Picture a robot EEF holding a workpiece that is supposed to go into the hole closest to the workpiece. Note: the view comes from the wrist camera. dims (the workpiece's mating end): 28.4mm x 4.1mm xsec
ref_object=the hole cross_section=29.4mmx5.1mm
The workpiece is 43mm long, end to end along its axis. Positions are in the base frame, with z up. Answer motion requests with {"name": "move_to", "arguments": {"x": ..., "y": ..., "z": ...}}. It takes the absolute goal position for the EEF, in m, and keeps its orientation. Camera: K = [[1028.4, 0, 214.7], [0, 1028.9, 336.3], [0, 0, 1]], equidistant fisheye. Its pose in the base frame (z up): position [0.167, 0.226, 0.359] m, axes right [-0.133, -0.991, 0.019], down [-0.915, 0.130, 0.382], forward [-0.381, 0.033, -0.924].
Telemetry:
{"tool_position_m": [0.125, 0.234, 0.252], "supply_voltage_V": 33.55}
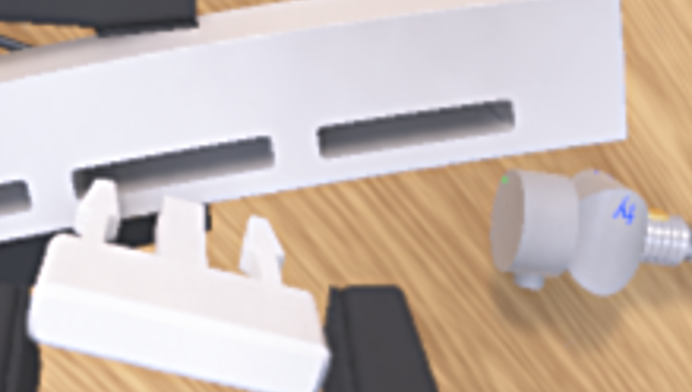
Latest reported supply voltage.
33.55 V

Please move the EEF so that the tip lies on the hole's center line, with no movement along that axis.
{"name": "move_to", "arguments": {"x": 0.131, "y": 0.234, "z": 0.252}}
